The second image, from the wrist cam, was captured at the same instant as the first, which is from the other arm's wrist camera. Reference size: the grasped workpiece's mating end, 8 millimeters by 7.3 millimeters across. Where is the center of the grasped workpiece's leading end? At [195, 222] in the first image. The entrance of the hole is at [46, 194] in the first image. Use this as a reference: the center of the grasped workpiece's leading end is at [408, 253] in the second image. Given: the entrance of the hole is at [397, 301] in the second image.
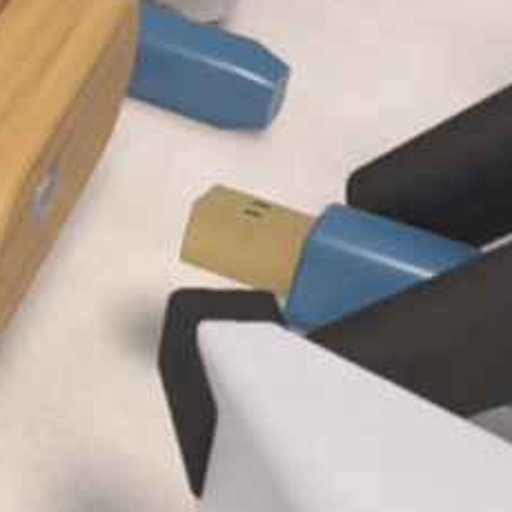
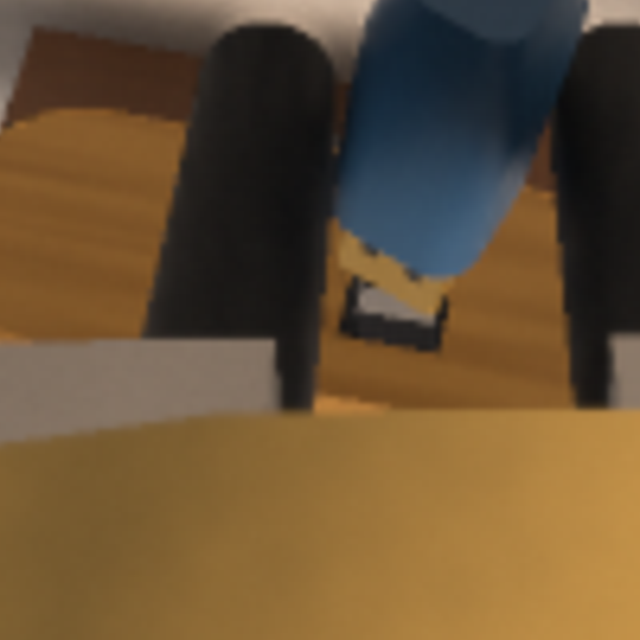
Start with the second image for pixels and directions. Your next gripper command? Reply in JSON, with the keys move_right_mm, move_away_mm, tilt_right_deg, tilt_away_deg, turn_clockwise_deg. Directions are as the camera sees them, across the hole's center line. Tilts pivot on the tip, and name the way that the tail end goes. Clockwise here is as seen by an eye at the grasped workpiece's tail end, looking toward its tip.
{"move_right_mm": -1.0, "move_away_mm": 3.3, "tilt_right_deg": -7, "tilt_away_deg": 2, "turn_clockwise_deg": -18}
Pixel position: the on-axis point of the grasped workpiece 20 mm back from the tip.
[442, 138]
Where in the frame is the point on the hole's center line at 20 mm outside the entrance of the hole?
[394, 194]
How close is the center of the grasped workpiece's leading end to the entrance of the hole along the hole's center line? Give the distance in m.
0.0169 m
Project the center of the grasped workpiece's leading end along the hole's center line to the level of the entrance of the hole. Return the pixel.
[410, 339]
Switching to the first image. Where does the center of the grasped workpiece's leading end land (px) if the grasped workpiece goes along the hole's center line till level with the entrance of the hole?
[44, 181]
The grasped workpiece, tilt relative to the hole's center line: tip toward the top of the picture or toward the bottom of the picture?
Up
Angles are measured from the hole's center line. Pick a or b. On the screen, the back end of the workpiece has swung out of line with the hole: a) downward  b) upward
a
